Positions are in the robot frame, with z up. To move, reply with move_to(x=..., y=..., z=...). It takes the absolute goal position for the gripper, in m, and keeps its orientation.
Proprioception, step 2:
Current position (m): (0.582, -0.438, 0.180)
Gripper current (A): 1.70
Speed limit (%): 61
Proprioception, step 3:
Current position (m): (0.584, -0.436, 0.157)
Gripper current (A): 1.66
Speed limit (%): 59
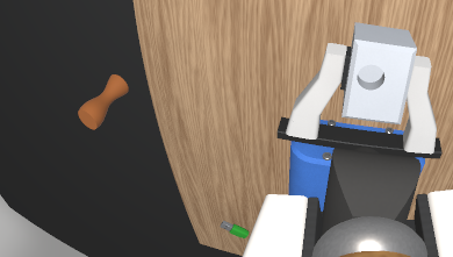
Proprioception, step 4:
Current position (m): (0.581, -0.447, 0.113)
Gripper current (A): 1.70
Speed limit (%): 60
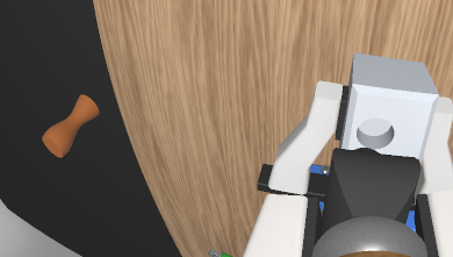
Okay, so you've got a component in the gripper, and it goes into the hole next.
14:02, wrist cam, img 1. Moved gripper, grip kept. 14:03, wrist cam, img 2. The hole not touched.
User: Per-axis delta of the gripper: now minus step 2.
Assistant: (-0.001, -0.009, -0.067)
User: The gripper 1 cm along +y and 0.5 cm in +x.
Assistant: move_to(x=0.586, y=-0.437, z=0.113)
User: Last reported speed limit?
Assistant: 60%
